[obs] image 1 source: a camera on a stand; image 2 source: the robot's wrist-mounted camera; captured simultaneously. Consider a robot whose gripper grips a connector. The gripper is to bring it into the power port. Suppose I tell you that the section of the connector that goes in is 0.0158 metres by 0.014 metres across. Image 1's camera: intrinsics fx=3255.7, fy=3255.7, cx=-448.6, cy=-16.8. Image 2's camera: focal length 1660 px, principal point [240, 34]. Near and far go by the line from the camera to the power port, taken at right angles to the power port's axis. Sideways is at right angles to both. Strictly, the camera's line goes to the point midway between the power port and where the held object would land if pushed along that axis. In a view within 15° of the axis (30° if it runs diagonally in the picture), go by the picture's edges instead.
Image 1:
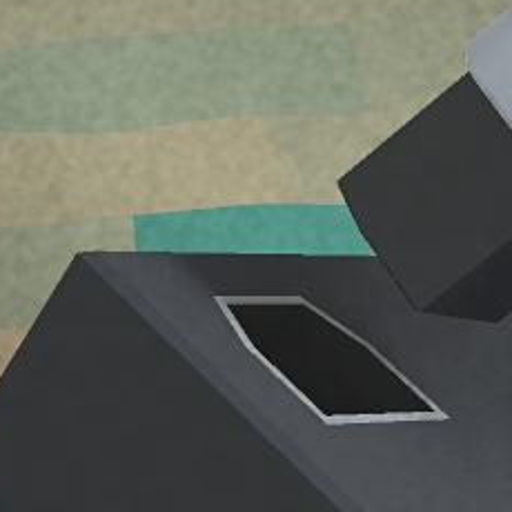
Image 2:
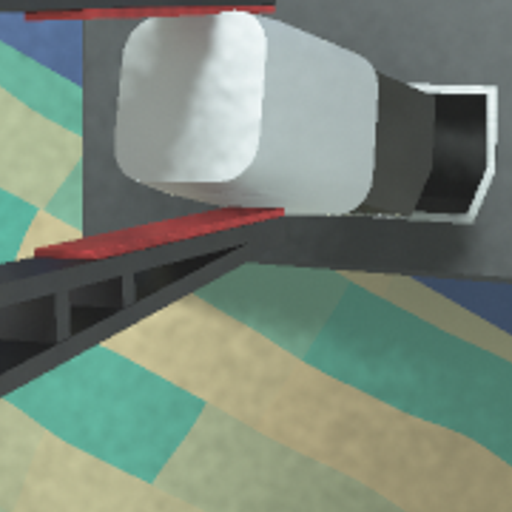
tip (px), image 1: [409, 253]
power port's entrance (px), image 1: [322, 358]
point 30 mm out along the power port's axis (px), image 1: [509, 75]
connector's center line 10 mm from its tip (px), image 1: [499, 180]
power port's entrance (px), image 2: [422, 152]
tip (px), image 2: [373, 157]
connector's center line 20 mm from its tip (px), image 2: [283, 128]
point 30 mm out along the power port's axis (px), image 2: [330, 176]
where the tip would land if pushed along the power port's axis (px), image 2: [407, 149]
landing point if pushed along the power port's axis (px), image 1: [338, 360]
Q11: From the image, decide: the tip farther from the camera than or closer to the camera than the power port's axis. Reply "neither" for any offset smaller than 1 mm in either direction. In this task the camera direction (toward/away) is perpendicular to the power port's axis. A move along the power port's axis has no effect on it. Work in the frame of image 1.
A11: farther
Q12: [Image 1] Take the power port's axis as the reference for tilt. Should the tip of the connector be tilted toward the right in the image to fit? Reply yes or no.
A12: yes
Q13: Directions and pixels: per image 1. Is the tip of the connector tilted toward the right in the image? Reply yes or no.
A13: no
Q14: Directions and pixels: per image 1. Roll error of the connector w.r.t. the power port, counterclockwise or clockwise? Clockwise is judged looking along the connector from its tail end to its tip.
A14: counterclockwise
